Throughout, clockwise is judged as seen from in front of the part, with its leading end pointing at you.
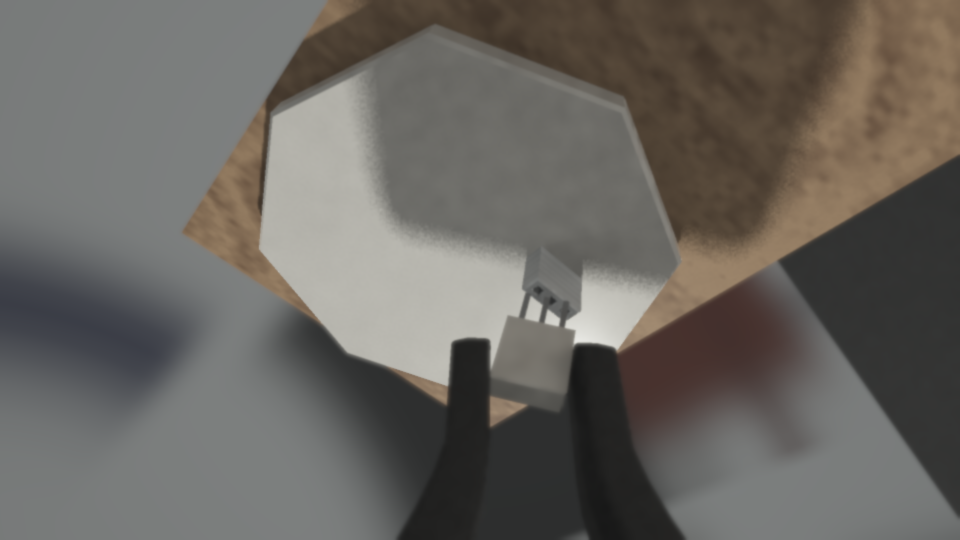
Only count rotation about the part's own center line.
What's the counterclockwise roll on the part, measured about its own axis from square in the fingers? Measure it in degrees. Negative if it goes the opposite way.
3
